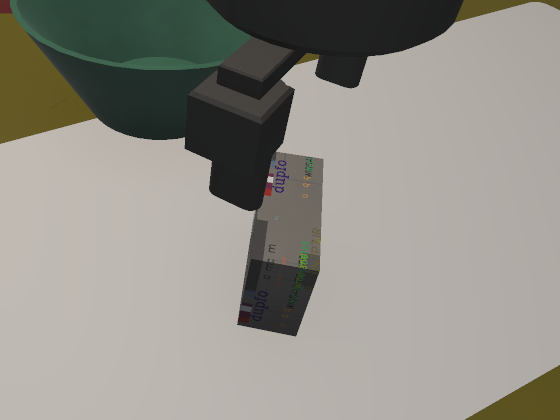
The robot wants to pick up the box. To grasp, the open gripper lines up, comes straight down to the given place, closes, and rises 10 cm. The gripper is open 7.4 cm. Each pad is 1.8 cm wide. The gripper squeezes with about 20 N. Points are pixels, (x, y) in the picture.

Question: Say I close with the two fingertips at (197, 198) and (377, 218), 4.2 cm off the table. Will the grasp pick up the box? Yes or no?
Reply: Yes
